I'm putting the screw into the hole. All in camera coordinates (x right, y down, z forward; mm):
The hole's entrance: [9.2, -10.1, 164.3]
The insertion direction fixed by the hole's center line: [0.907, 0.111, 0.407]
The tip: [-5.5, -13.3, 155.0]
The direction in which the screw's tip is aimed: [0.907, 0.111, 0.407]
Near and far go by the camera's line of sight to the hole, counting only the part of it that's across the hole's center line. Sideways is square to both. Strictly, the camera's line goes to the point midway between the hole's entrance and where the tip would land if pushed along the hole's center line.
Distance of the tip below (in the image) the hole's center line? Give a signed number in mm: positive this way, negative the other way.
-1.5
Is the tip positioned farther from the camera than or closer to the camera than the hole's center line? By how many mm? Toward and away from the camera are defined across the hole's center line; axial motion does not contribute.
Closer, 2.3 mm
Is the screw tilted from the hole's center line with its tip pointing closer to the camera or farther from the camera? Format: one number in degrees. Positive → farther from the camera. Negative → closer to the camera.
0
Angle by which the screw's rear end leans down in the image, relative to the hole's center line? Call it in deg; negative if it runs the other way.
0
